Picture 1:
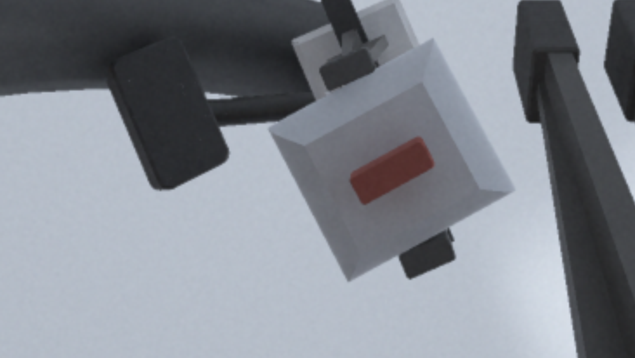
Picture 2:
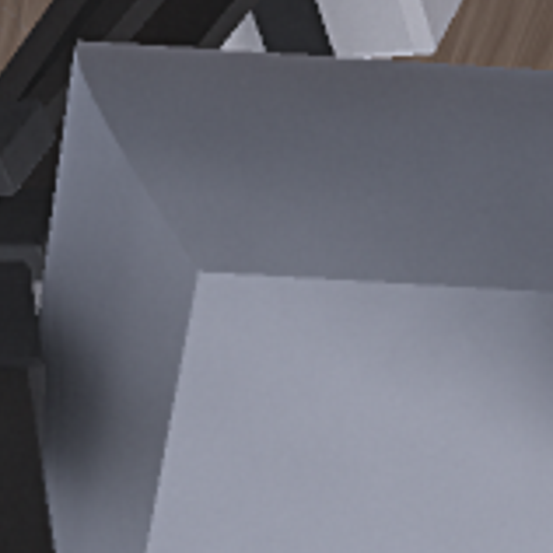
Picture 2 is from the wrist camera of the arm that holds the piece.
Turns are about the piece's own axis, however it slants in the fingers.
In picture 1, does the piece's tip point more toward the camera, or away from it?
Toward

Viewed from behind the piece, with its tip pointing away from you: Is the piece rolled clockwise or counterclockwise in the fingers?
Clockwise
